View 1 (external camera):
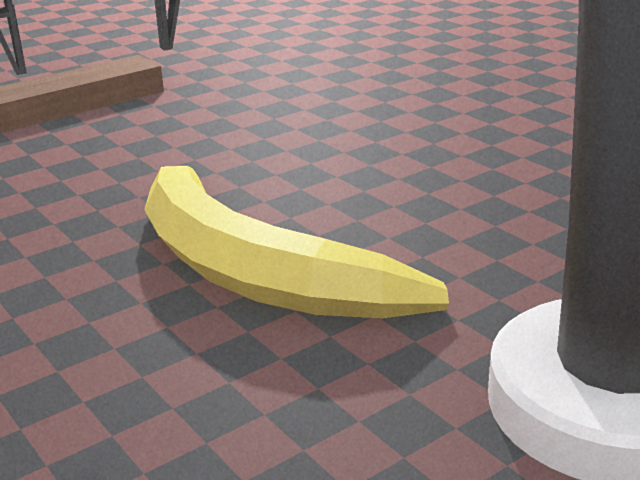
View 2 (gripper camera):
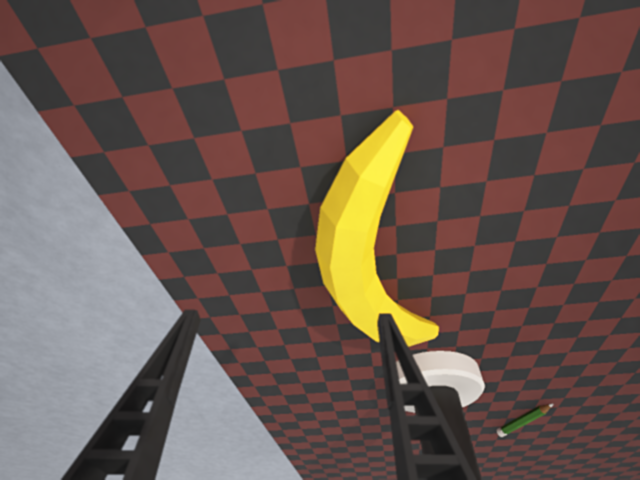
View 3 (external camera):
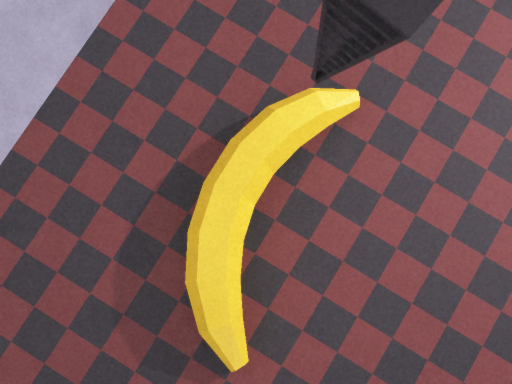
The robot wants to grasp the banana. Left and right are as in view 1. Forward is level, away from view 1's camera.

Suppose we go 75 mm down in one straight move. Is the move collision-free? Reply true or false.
false
